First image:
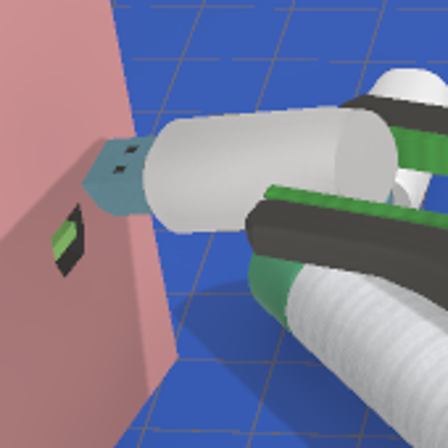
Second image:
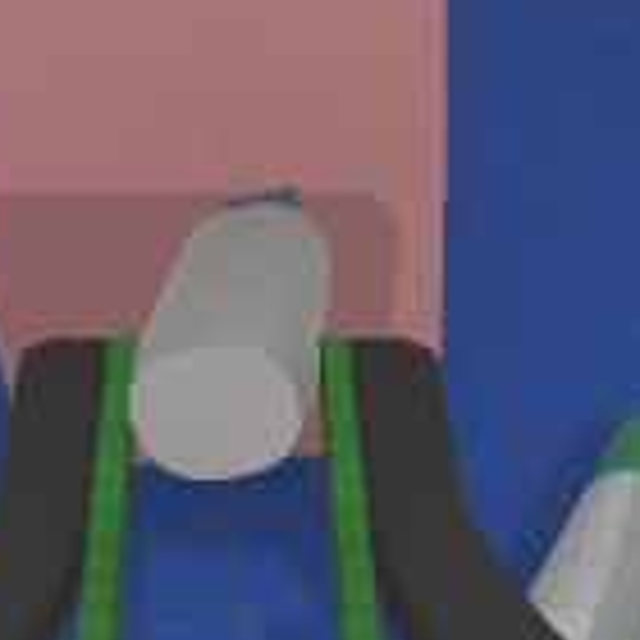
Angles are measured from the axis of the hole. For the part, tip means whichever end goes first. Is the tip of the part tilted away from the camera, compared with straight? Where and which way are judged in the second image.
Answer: Yes

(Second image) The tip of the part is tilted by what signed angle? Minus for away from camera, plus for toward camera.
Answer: -17.9°

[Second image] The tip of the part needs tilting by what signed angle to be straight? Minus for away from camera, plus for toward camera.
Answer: +17.9°

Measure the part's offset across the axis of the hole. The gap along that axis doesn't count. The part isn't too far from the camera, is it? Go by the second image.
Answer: No, it isn't.

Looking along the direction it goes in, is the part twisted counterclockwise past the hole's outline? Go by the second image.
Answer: Yes.

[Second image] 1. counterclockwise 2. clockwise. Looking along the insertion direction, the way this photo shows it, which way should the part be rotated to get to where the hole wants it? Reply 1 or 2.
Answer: 2

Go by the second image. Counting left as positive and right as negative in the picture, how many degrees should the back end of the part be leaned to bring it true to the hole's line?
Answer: -6.3°

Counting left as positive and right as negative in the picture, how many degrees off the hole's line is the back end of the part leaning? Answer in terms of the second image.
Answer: 6.3°

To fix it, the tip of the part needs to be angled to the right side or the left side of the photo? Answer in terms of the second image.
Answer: It needs to be angled to the left side.
